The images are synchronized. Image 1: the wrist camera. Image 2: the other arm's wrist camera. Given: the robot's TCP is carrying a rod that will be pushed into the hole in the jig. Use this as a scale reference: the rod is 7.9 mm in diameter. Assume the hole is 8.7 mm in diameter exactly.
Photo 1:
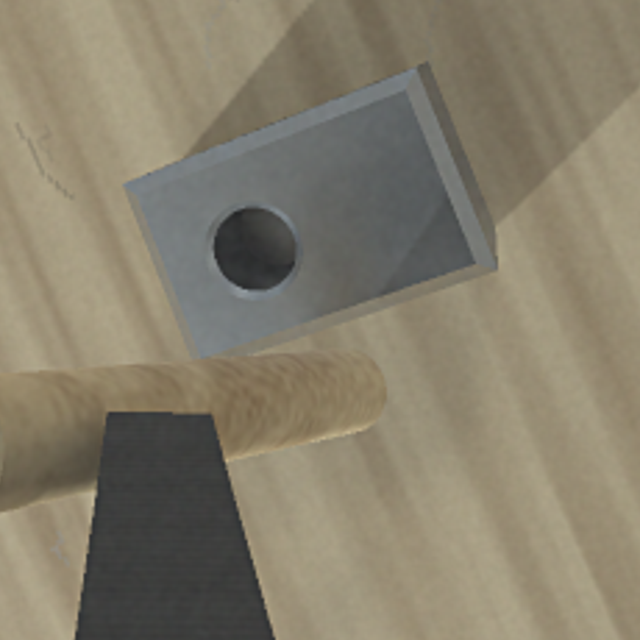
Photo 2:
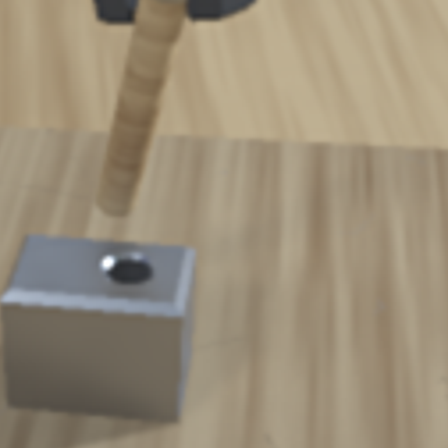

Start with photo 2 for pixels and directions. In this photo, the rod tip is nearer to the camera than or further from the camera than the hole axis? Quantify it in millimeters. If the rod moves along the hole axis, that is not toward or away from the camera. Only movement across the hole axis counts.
Further, 16 mm

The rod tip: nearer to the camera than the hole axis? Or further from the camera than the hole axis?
Further

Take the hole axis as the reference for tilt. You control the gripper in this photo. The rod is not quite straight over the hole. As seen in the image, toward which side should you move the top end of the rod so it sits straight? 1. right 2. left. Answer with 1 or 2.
2

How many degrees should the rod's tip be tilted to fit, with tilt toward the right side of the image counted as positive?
9°

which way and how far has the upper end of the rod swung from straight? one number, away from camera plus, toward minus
-20°

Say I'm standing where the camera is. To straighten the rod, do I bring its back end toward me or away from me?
Away
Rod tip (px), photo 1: (348, 390)
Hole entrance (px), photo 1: (253, 250)
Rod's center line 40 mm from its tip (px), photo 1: (100, 426)
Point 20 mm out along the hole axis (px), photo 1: (206, 295)
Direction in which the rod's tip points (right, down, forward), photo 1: [0.53, 0.15, 0.84]
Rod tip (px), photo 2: (115, 201)
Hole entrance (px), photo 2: (129, 268)
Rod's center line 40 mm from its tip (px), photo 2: (152, 50)
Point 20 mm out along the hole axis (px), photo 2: (129, 172)
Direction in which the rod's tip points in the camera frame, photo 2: [-0.12, 0.49, 0.86]
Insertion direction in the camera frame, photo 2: [0.02, 0.76, 0.65]
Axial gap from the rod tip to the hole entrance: 5 mm
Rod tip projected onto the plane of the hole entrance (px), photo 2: (115, 221)
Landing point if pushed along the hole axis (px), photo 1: (353, 376)

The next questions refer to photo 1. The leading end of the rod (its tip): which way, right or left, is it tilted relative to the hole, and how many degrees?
Right, 18°

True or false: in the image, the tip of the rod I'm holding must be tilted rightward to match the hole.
False
